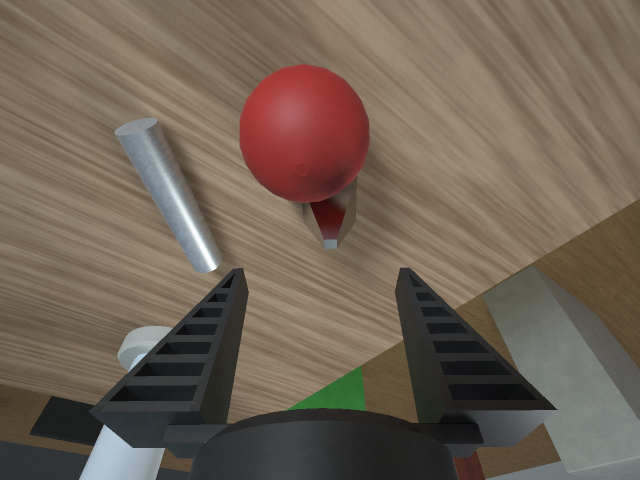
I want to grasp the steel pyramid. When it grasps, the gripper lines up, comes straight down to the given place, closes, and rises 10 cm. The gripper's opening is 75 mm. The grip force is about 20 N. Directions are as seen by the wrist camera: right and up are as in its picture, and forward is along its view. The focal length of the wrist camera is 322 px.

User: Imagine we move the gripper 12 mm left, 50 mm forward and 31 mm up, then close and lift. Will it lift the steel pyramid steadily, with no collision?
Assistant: Yes.

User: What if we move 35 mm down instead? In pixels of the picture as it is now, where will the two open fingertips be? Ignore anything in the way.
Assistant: (246, 351) and (397, 350)

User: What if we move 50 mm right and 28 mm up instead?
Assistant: (347, 225) and (499, 224)
